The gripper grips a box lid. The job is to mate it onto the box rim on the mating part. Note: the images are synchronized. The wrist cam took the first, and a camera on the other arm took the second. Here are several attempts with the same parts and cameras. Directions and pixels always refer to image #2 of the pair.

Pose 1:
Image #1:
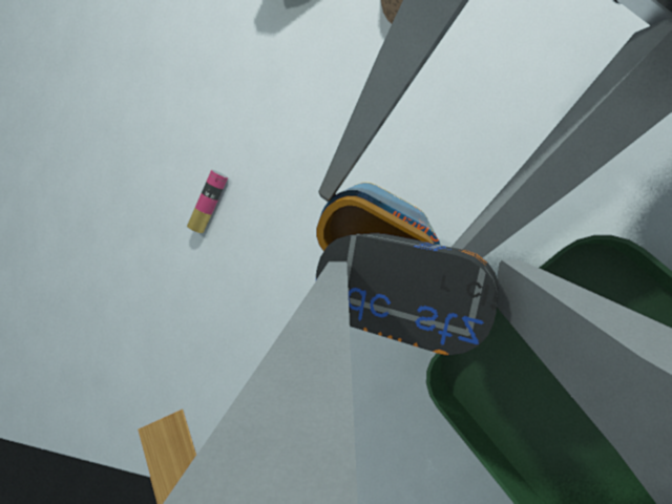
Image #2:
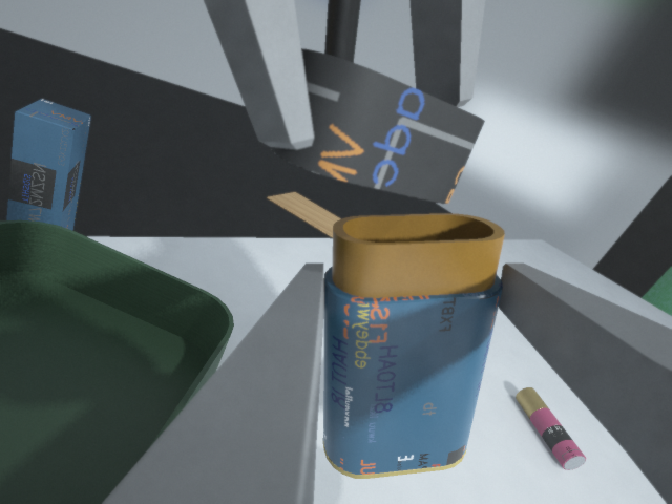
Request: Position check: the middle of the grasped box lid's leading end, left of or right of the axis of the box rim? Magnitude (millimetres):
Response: 17.5 mm left
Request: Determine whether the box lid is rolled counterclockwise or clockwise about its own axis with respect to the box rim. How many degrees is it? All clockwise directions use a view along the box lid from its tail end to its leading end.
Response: 21 deg counterclockwise
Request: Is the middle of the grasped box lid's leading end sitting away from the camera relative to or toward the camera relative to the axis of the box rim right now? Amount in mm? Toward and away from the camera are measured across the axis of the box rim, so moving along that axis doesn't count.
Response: 4.6 mm toward
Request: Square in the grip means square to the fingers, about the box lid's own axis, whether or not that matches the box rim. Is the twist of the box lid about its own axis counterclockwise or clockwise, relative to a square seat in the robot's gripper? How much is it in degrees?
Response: 11 deg clockwise
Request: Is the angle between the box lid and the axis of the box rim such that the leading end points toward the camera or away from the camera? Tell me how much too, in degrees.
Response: 5 deg toward
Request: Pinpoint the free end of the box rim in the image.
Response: (417, 227)
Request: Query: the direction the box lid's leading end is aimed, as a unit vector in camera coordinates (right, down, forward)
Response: [-0.31, 0.88, 0.35]

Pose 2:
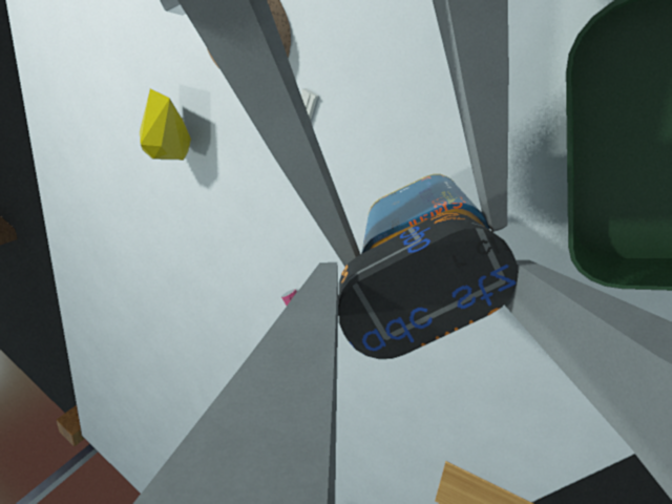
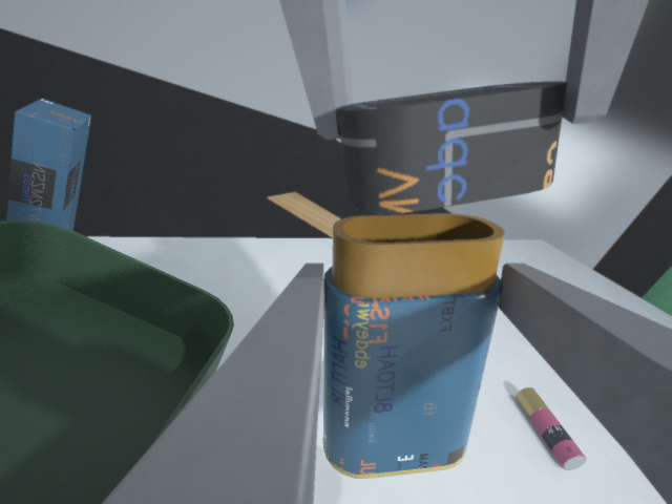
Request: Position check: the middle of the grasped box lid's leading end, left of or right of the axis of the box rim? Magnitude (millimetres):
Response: 7.2 mm right
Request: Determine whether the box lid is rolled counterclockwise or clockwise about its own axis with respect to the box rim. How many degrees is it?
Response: 2 deg counterclockwise
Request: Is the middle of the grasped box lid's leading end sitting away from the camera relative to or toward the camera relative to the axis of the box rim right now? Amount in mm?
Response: 4.0 mm toward
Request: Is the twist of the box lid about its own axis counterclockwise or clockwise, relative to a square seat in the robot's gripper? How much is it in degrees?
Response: 28 deg counterclockwise
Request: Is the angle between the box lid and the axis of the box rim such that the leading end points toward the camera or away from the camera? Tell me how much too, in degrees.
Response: 3 deg away
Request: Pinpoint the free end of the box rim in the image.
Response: (417, 227)
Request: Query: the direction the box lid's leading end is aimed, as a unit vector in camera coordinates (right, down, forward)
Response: [0.11, 0.90, 0.43]
